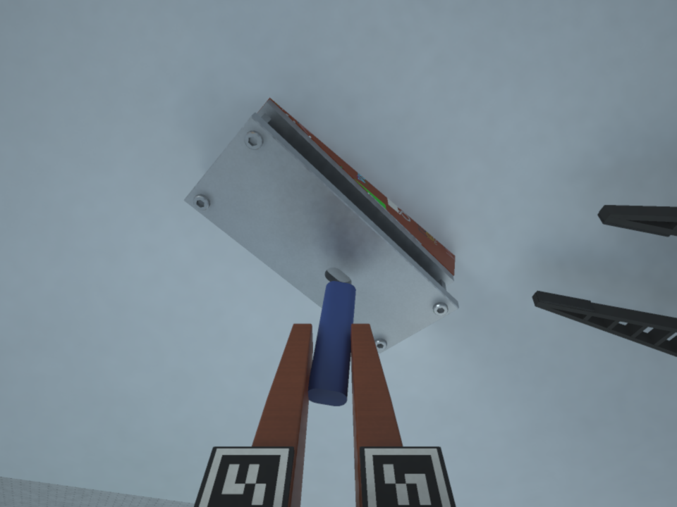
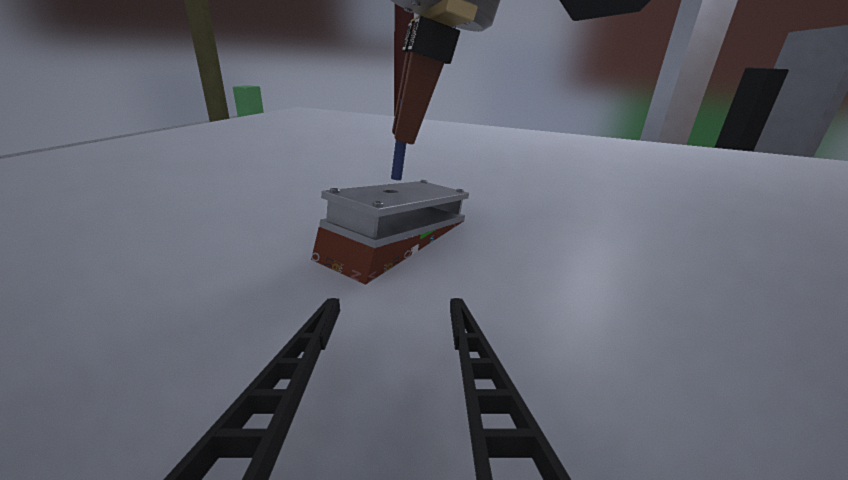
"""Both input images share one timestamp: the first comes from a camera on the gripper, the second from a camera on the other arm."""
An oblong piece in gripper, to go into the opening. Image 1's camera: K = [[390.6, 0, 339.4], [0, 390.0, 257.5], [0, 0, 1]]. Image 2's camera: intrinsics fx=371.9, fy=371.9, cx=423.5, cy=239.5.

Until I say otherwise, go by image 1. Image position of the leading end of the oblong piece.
(340, 289)
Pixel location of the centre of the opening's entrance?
(338, 278)
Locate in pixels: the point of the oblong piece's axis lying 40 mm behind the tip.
(330, 372)
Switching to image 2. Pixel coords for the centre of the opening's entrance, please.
(390, 191)
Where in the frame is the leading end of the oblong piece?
(396, 178)
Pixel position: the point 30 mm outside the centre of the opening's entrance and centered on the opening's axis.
(396, 146)
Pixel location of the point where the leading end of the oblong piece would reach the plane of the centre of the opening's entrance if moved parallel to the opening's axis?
(394, 192)
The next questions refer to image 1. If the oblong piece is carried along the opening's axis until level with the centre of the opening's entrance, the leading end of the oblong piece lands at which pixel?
(343, 274)
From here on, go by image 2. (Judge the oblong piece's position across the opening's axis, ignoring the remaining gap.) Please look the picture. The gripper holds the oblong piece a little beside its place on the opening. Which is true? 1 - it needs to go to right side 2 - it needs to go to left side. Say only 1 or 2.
2
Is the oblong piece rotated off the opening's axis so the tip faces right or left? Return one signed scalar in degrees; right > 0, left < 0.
-1
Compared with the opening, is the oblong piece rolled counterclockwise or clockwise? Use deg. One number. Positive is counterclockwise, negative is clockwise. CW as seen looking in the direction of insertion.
35
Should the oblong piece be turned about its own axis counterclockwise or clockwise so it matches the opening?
clockwise
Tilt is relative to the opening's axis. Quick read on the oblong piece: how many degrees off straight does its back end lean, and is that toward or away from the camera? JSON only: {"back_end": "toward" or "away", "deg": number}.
{"back_end": "toward", "deg": 2}
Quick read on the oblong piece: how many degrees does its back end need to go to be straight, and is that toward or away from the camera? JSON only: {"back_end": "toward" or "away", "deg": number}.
{"back_end": "away", "deg": 2}
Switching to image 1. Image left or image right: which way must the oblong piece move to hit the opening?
Image left
